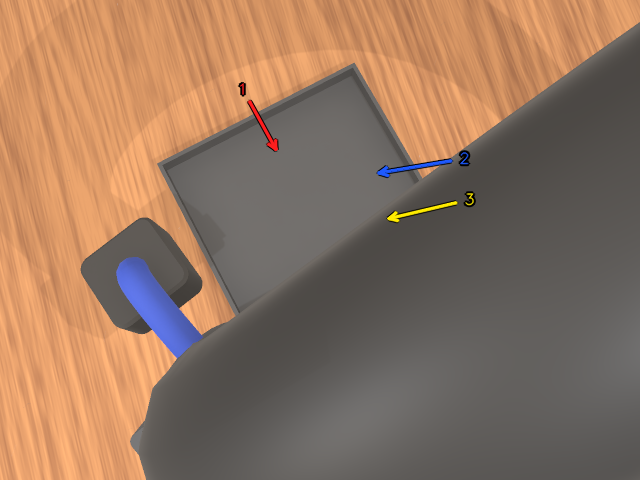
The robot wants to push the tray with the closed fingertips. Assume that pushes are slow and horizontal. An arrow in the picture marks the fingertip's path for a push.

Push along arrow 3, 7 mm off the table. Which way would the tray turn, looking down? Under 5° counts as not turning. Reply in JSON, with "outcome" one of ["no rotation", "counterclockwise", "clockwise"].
{"outcome": "clockwise"}
